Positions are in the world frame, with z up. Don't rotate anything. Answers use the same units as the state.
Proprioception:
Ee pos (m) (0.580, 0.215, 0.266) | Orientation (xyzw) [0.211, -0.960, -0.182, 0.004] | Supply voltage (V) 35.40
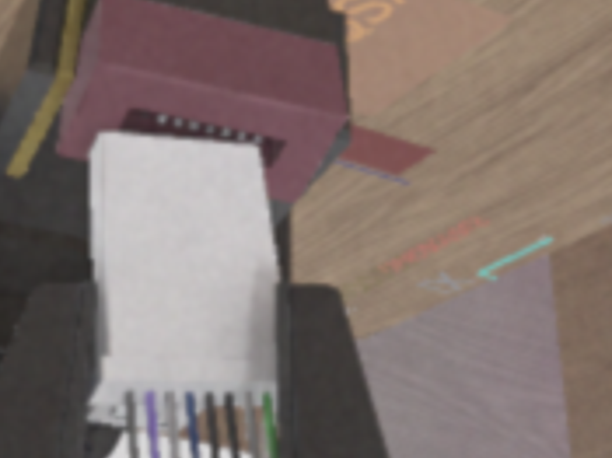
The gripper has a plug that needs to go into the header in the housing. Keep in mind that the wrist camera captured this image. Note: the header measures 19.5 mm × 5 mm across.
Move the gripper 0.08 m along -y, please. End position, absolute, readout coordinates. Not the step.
(0.580, 0.135, 0.266)
